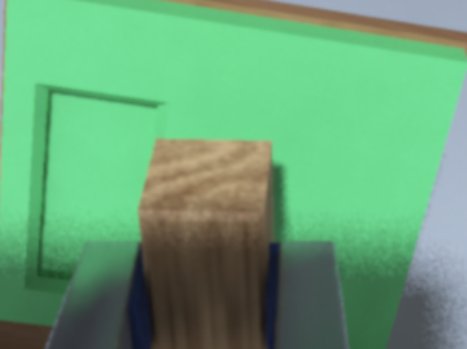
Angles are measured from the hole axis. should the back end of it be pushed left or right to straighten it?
right

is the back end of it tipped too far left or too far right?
left

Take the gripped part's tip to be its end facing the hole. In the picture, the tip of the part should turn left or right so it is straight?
left

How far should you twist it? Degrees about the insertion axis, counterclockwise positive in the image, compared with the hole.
-10

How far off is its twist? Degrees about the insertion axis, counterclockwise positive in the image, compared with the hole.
+10

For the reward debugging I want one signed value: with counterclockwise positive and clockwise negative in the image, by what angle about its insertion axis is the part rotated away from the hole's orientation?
10°

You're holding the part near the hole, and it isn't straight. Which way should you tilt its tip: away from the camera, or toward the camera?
away

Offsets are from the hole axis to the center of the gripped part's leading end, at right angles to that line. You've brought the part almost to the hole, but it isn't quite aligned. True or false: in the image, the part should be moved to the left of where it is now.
True

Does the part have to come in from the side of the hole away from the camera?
No
